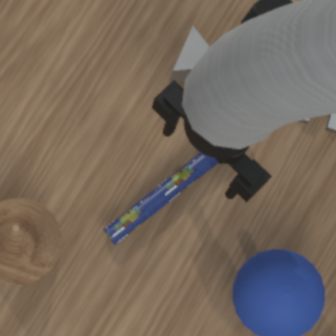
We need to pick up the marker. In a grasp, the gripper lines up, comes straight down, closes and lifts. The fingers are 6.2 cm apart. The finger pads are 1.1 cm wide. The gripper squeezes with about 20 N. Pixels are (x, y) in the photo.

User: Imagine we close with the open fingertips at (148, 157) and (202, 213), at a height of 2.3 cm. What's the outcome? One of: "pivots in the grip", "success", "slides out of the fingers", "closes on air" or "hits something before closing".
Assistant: closes on air
